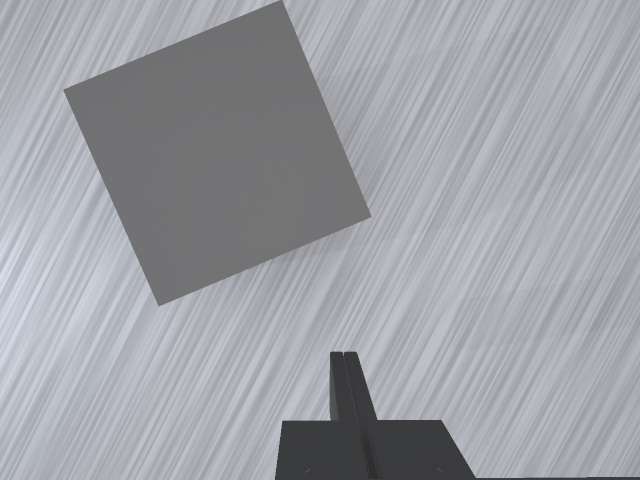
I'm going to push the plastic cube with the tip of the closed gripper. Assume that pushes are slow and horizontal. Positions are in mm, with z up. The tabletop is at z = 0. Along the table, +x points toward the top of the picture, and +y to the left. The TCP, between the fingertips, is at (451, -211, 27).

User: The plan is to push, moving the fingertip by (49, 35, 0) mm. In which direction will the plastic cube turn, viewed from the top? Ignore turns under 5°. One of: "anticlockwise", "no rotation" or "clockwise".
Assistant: clockwise

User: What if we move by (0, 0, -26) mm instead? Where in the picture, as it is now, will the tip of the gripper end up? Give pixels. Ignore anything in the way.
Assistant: (336, 351)

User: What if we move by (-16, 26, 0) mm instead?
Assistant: (256, 432)

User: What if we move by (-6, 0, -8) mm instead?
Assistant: (340, 386)
